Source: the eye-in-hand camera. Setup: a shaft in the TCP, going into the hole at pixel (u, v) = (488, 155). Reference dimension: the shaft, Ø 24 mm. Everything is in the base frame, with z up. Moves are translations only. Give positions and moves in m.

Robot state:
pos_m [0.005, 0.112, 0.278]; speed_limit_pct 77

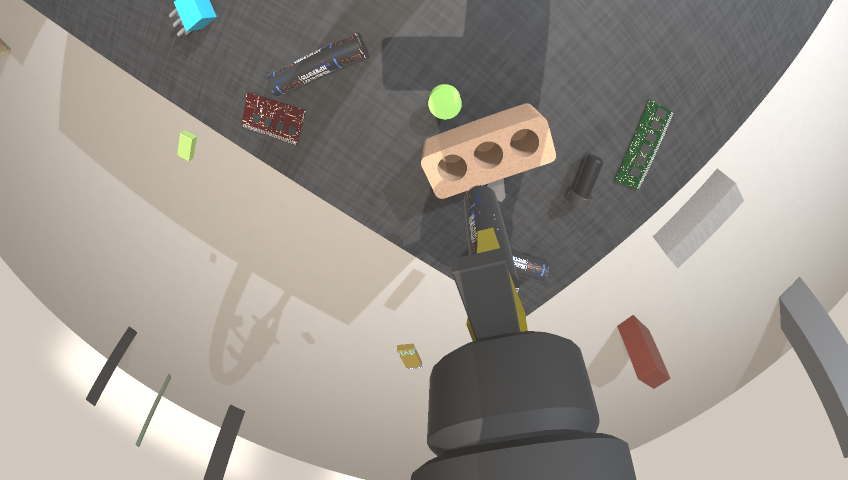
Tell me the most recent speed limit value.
77%

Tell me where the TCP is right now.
[0.005, 0.112, 0.278]
